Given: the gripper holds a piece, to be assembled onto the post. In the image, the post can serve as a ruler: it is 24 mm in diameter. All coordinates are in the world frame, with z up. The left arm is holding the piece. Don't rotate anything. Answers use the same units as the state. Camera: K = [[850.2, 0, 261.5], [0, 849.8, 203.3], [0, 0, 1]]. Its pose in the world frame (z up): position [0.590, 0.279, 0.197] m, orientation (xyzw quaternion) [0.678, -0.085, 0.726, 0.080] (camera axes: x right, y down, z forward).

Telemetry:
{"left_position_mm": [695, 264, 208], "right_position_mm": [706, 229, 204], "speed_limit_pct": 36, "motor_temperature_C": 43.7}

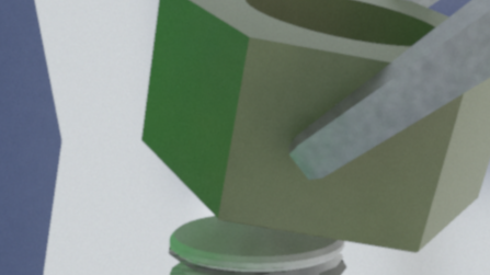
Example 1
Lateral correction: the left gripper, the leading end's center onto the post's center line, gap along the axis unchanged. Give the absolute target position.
[695, 264, 201]

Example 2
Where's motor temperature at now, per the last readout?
43.7 C
